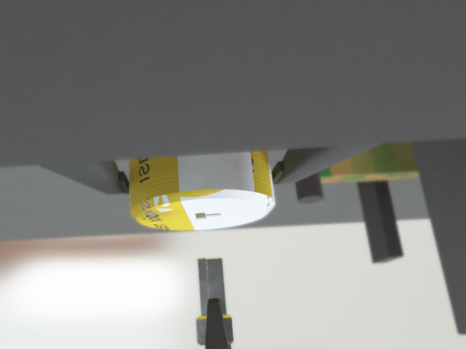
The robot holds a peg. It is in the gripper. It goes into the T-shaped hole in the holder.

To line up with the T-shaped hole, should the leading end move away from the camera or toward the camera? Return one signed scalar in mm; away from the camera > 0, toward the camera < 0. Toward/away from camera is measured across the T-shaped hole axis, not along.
0.0
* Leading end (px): (210, 259)
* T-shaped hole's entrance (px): (207, 215)
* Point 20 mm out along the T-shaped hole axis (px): (211, 268)
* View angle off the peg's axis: 82°
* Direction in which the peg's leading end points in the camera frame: [-0.05, -0.96, 0.29]
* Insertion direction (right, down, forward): [-0.05, -0.96, 0.29]
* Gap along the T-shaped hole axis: 16.6 mm
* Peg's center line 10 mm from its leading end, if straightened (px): (212, 286)
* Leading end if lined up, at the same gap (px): (210, 259)
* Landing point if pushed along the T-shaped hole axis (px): (207, 215)
